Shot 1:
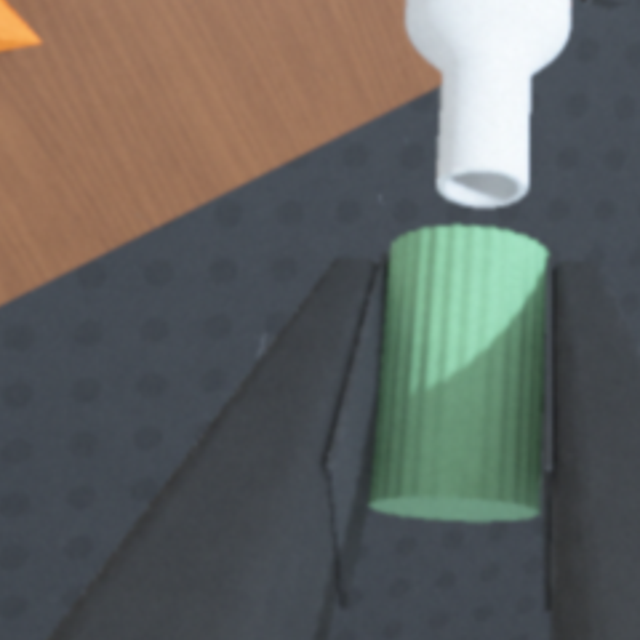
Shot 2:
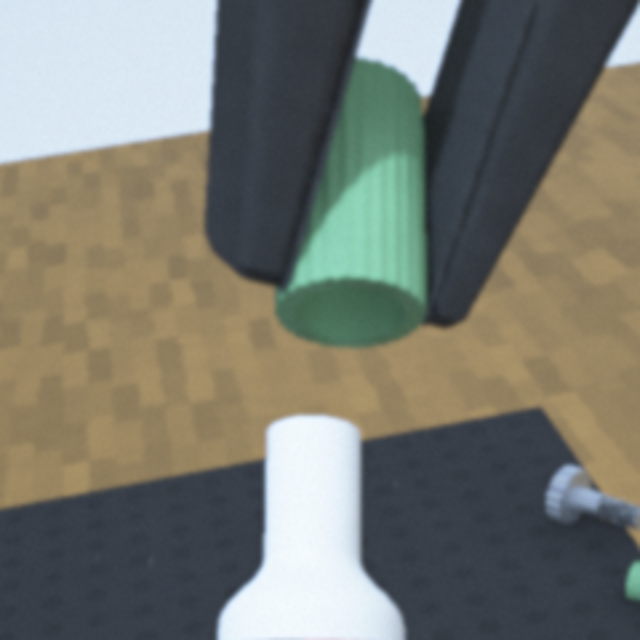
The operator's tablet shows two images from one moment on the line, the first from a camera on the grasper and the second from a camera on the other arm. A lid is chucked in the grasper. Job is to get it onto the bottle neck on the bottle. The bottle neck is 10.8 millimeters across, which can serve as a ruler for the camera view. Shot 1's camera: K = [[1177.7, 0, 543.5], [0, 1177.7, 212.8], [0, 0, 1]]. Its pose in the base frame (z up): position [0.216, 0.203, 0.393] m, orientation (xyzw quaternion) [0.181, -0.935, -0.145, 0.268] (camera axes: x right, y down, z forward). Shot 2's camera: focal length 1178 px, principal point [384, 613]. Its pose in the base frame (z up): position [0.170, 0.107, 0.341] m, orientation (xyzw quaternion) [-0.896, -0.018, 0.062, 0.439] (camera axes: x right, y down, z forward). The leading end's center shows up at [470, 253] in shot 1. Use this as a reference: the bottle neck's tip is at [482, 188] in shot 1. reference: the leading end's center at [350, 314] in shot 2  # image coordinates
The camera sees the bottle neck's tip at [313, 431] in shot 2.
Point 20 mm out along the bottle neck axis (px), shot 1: [476, 348]
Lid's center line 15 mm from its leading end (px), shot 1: [462, 388]
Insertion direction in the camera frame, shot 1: [0.01, -0.91, 0.42]
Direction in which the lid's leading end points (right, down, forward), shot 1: [0.04, -0.93, 0.37]
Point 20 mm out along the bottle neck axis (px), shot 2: [315, 273]
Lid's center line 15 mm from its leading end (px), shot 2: [350, 197]
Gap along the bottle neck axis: 11.8 mm
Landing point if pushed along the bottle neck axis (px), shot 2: [349, 413]
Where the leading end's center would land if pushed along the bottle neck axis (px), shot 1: [474, 158]
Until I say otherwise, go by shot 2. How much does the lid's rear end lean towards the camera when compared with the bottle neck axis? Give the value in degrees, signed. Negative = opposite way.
-3
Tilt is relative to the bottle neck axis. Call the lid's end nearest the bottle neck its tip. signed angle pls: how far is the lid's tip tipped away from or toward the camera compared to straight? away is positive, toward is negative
-3°
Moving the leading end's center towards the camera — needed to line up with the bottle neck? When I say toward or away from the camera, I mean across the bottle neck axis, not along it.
No
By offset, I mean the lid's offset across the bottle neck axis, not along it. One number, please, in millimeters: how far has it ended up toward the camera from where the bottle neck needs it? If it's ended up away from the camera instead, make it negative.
+6.7 mm
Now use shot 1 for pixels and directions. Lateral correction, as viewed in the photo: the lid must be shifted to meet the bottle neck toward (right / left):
Right
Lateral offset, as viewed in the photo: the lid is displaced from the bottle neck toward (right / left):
Left
